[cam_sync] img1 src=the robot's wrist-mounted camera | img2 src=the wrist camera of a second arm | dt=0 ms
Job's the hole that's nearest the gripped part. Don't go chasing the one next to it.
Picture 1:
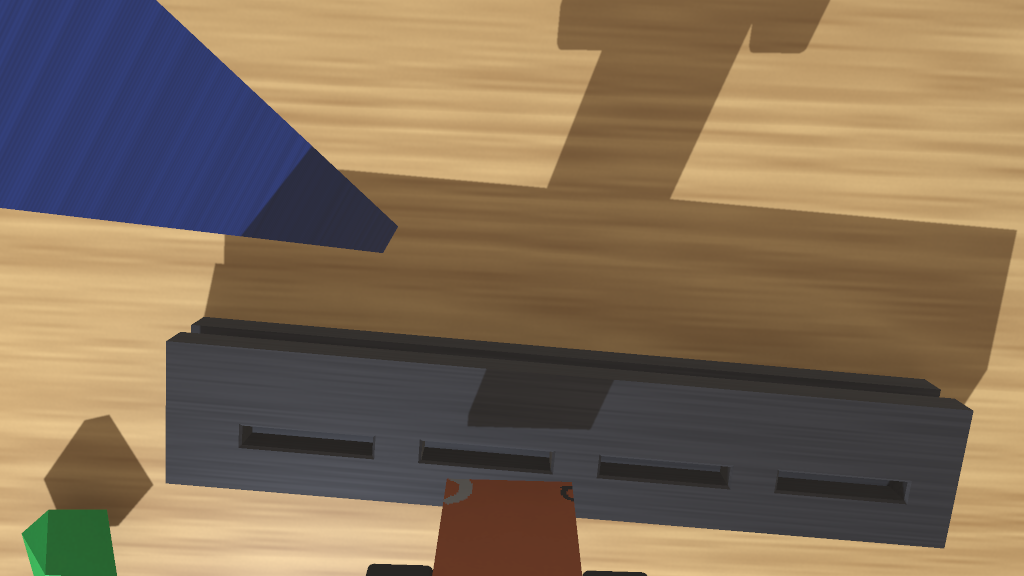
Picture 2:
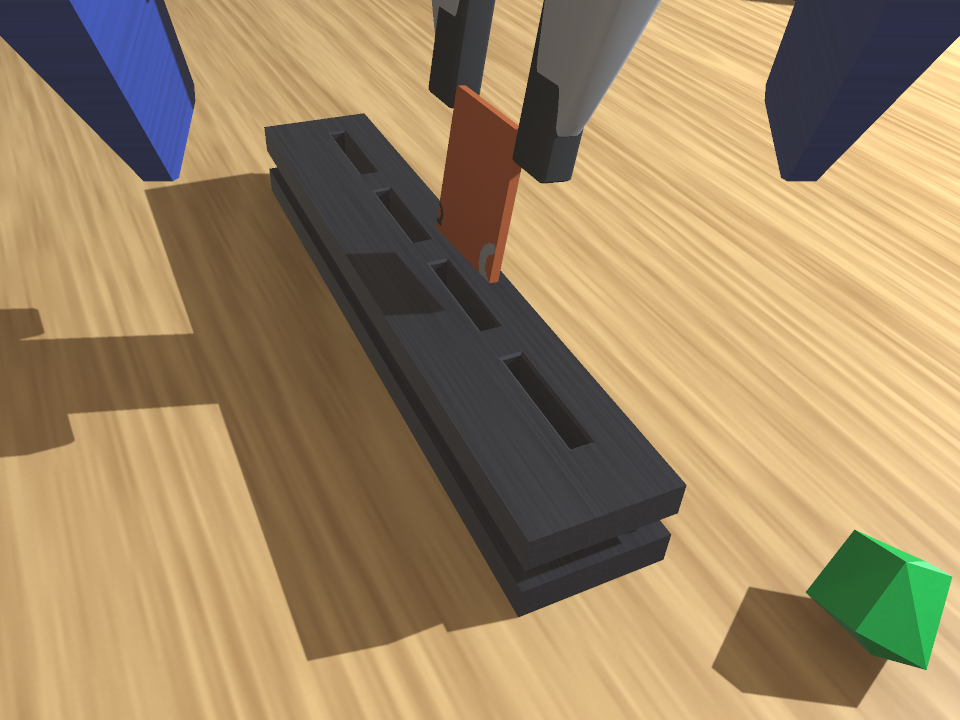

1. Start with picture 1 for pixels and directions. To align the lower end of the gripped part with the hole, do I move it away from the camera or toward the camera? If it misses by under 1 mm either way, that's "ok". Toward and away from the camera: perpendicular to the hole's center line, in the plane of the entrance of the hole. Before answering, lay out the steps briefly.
Picture 1: leading end at (509, 484), hole at (486, 456)
Picture 2: leading end at (465, 254), hole at (462, 292)
Let g be the gap along the axis, d the offset away from picture 1's camera, and s the offset to the right in picture 1
s ≈ 4.7 mm
In picture 1 it looks 4.8 mm out along the axis: 0.39 g + 0.92 d - 0.03 s = 4.8
In picture 2 it looks 8.2 mm out along the axis: 0.82 g + 0.27 d + 0.5 s = 8.2
Solving: g = 6.2 mm, d = 2.7 mm
Answer: toward

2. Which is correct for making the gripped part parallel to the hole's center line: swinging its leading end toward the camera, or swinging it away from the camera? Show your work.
If it were straight, the gripped part would be seen about 25° from end-on
It's seen about 32° from end-on
Its tail end leans 32 - 25 = 7° away from the camera, so its leading end points toward the camera
Answer: away

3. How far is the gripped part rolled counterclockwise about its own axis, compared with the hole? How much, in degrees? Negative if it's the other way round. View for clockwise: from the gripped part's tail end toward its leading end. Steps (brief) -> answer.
Across its leading end, its midline runs from (446, 482) to (571, 486)
Matched to the hole, that would run from (446, 479) to (571, 489)
So it's rolled about 3° counterclockwise
Answer: 3

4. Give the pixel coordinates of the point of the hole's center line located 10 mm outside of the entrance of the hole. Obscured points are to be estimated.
(484, 478)

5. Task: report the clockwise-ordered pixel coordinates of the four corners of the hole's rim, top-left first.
(422, 441), (552, 452), (550, 471), (420, 460)

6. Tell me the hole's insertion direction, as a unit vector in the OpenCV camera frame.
[0.00, -0.20, 0.98]

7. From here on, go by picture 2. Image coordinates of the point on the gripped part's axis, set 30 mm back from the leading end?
(489, 117)

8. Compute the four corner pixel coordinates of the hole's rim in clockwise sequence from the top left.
(429, 263), (446, 259), (498, 325), (480, 329)

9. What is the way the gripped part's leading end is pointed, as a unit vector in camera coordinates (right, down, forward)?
[-0.16, 0.80, 0.58]

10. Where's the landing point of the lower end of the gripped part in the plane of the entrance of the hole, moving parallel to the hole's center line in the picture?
(464, 278)

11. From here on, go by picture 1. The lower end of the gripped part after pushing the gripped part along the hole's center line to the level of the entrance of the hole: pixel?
(509, 471)
